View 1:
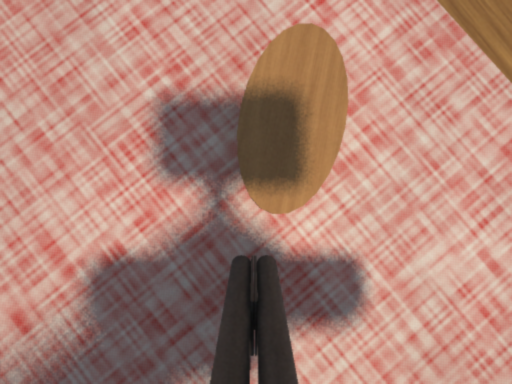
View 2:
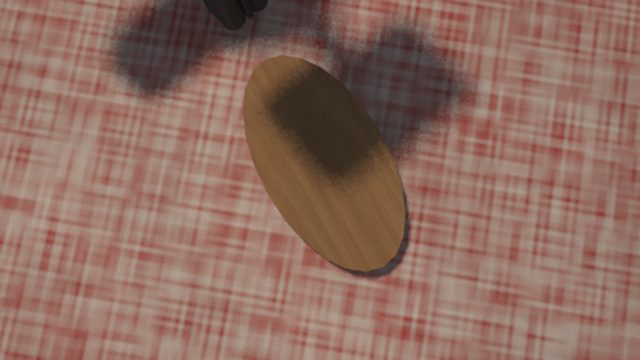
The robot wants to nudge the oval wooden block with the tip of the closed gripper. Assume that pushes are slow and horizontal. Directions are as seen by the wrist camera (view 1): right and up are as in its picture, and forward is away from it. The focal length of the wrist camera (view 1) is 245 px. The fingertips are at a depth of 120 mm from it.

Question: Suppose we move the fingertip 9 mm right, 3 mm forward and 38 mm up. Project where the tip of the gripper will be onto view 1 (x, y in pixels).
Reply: [271, 198]

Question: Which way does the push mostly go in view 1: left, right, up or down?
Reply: up

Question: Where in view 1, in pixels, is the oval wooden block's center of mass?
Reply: [290, 122]

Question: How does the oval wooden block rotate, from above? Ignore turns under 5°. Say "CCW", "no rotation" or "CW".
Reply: no rotation
